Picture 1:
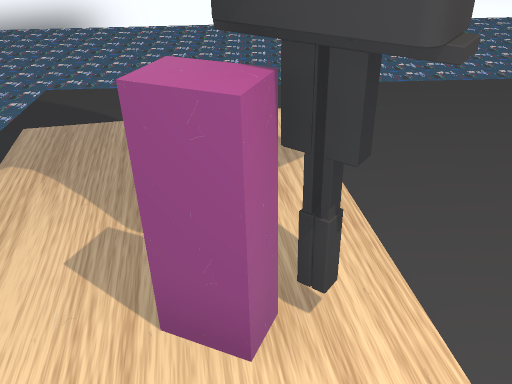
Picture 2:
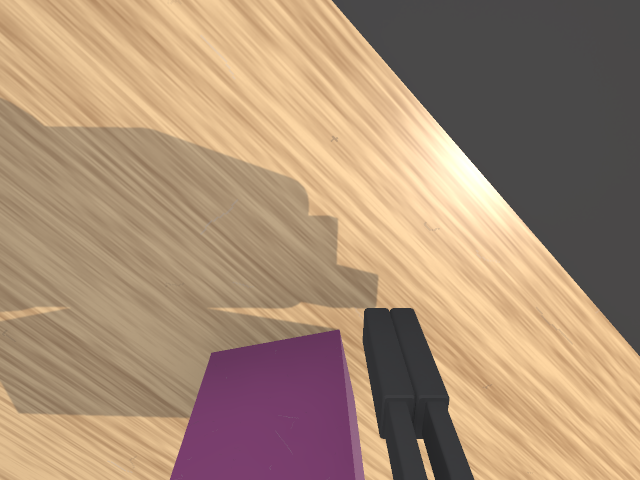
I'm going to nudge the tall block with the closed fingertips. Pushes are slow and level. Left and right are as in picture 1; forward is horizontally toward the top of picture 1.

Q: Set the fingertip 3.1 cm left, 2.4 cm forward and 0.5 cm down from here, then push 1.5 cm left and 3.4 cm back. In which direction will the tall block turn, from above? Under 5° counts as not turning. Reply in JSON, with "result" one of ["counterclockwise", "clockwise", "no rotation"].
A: {"result": "clockwise"}
